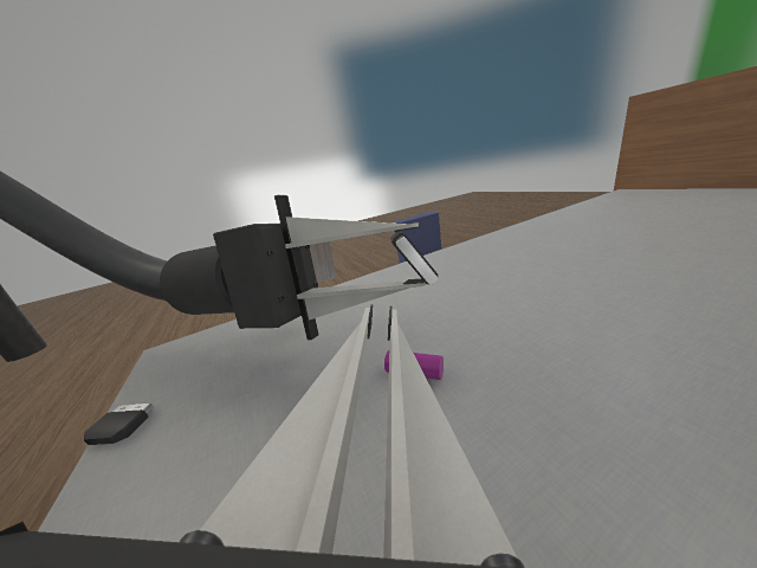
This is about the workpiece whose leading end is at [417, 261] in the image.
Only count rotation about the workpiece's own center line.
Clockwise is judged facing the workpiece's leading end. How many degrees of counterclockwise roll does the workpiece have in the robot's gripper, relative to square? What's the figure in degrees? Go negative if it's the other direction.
+31

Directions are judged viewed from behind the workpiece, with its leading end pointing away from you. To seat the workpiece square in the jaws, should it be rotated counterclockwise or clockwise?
counterclockwise

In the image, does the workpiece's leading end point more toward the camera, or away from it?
toward
